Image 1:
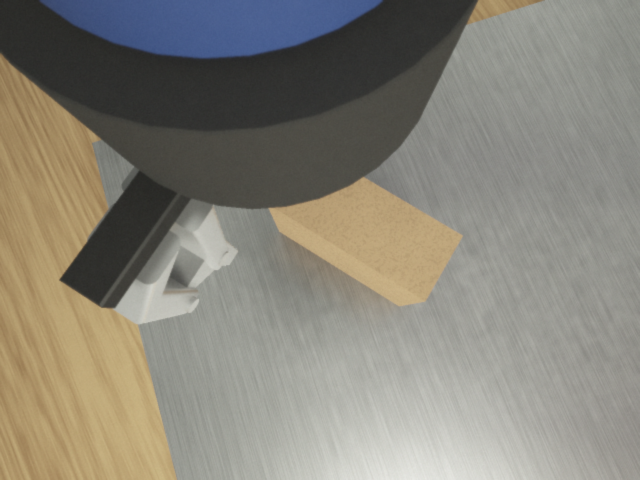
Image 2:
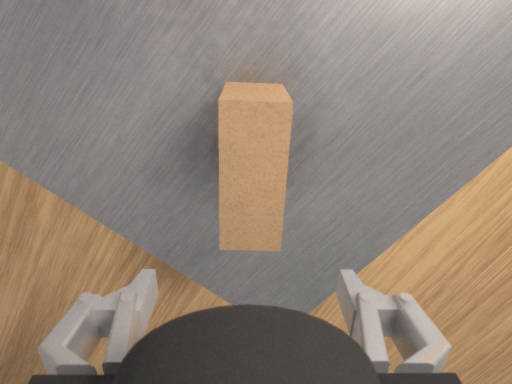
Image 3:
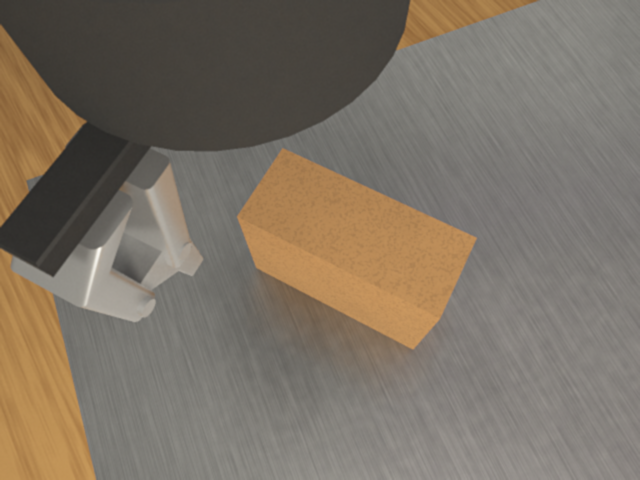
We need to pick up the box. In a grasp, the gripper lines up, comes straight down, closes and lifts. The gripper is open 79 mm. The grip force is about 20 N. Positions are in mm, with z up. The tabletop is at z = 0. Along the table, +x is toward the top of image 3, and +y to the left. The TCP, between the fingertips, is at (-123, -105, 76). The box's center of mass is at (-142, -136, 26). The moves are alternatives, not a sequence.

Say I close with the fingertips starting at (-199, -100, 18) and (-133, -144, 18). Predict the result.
A finger hits the box on the way in.

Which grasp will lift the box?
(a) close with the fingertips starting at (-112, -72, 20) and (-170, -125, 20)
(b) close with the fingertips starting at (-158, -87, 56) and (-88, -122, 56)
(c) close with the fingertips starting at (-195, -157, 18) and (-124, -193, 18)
(c)

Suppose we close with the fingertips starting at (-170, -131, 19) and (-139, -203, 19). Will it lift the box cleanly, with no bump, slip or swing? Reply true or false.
false

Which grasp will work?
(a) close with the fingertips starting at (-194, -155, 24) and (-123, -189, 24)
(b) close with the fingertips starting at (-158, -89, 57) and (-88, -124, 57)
(a)

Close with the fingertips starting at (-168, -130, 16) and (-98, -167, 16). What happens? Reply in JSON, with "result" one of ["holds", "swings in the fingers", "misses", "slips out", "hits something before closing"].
{"result": "holds"}

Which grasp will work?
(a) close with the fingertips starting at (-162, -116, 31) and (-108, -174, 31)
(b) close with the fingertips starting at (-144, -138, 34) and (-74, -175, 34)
(a)

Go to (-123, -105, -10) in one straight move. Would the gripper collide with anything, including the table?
Yes.
